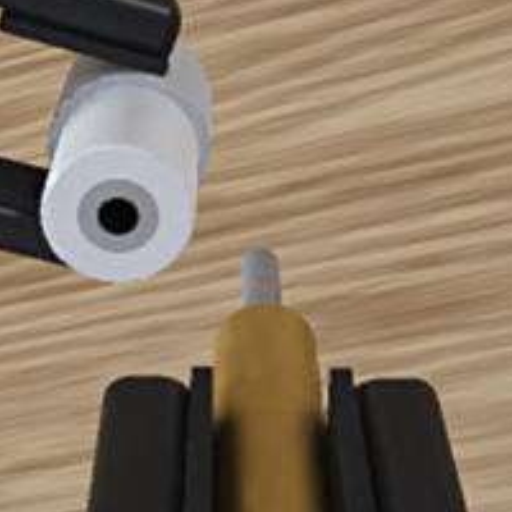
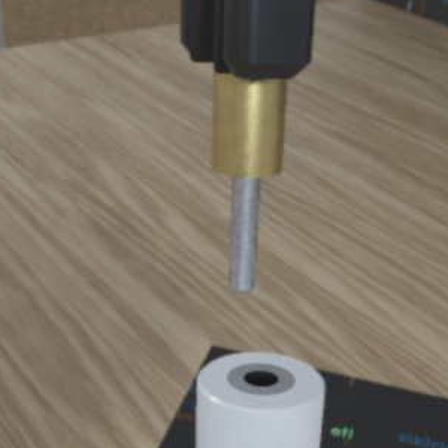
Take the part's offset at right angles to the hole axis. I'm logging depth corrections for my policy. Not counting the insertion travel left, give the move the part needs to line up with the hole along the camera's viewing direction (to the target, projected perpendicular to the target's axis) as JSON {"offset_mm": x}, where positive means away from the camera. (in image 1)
{"offset_mm": -1.4}
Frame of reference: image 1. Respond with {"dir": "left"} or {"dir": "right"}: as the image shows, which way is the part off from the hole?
{"dir": "right"}
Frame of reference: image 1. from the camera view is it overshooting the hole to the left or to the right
to the right
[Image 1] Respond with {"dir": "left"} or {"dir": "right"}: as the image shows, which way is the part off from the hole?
{"dir": "right"}
